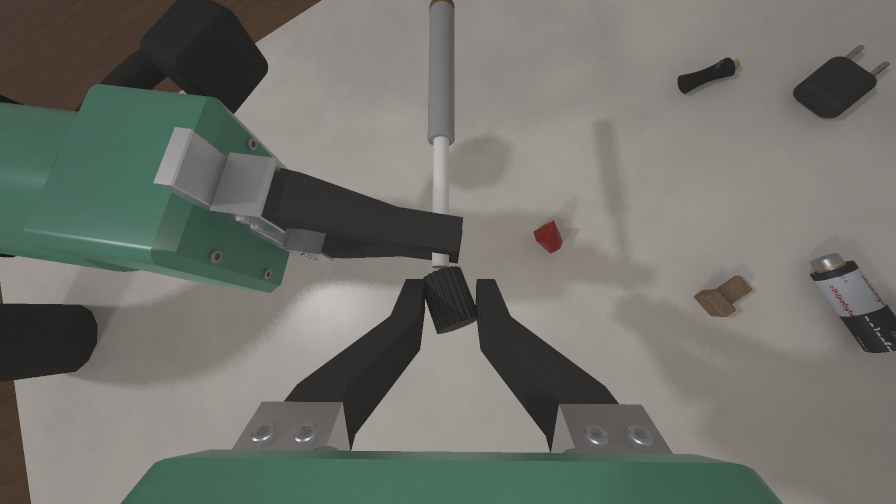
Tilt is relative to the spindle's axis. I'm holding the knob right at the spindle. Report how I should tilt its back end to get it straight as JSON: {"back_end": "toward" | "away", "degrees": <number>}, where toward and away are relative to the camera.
{"back_end": "away", "degrees": 7}
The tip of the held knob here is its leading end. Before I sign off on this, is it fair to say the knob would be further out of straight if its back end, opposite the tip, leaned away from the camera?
No
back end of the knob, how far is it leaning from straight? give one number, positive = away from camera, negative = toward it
-7°
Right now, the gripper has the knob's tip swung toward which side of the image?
Left
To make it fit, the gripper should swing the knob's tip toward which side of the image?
Right
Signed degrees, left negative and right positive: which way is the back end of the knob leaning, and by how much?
+20°
